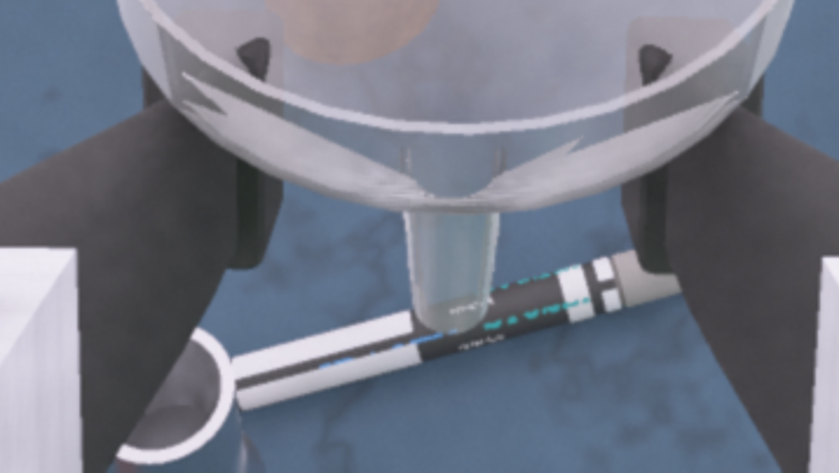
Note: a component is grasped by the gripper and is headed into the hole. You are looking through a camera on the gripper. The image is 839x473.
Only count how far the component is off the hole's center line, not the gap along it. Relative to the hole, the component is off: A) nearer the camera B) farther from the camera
B
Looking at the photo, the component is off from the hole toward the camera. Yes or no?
No
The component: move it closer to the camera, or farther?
Closer
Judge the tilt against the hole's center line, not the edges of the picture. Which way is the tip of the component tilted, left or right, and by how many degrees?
Right, 2 degrees
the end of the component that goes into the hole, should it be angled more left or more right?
left
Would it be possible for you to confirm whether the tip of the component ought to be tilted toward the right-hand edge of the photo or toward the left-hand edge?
It ought to be tilted toward the left-hand edge.
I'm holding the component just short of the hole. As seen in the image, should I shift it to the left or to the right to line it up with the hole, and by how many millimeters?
To the left, 34.2 mm
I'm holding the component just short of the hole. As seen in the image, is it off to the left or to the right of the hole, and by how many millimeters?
To the right, 34.2 mm
